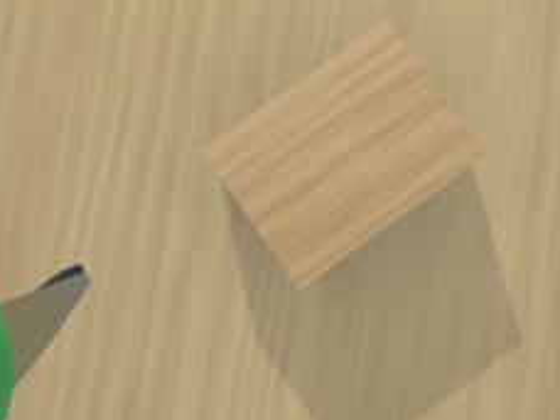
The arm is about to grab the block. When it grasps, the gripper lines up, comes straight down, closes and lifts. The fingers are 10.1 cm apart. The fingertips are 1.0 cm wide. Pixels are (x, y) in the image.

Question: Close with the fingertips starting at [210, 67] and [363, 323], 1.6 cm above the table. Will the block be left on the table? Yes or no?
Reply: No
